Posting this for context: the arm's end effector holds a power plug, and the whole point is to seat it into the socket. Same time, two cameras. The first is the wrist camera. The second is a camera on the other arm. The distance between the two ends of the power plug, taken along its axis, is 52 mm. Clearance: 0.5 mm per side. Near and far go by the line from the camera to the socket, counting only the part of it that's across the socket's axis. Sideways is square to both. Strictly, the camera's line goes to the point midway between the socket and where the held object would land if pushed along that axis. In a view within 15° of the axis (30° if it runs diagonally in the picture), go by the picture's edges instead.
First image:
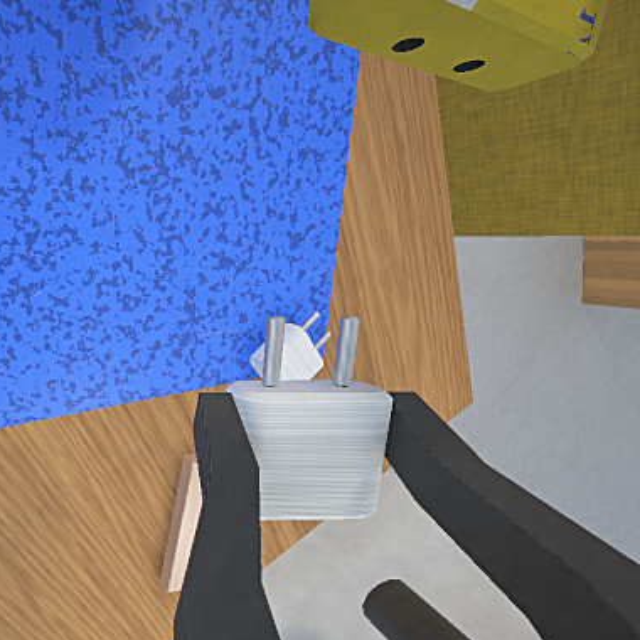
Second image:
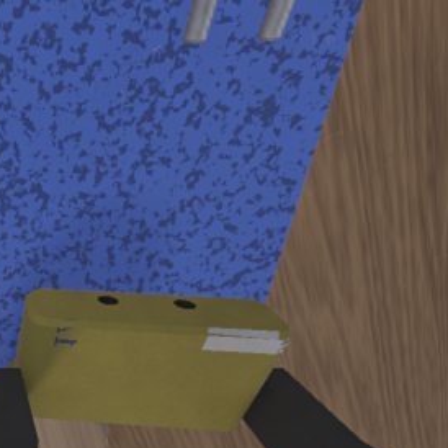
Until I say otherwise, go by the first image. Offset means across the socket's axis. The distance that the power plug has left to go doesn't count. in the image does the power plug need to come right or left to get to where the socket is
right
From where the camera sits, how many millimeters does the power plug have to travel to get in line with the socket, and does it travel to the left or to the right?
16.8 mm, to the right
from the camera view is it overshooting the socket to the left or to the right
to the left
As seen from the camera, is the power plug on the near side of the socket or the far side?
far
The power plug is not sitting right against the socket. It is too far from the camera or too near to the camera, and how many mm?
Too far from the camera, by 6.1 mm.
